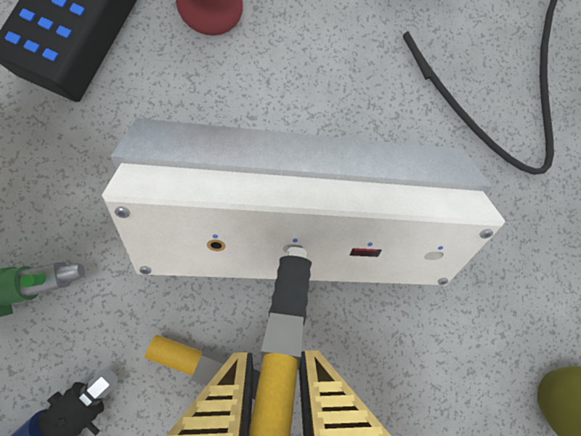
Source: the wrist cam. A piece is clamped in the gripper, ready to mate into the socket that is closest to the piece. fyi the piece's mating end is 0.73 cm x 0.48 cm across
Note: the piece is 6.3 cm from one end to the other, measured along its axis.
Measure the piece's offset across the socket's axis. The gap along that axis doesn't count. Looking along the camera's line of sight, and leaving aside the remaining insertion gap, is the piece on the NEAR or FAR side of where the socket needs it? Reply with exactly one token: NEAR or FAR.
NEAR

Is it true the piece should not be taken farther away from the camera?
No

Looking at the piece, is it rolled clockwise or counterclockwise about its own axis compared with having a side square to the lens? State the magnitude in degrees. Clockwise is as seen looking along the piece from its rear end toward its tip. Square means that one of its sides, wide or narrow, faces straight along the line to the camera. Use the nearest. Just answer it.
3 deg counterclockwise

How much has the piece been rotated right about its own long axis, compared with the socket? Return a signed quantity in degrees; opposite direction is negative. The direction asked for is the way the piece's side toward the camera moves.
-5

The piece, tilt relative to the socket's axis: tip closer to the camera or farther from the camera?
Farther

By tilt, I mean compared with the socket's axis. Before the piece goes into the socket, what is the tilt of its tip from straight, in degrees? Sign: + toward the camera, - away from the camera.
-4°

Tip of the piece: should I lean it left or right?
Left.

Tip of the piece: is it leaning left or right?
Right.

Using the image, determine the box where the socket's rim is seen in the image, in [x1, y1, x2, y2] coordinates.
[282, 244, 303, 253]

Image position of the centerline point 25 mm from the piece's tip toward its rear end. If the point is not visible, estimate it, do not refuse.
(288, 309)

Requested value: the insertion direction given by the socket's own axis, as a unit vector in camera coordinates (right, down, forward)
[-0.04, -0.73, 0.69]

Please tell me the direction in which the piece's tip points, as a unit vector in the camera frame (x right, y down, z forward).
[0.13, -0.68, 0.72]

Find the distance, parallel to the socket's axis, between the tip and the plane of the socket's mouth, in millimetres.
3.7 mm

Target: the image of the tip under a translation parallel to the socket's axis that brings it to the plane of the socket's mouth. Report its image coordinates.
(296, 243)

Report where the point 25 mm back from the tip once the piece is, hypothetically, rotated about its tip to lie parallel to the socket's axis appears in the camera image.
(301, 311)

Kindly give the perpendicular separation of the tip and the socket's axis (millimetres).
3.6
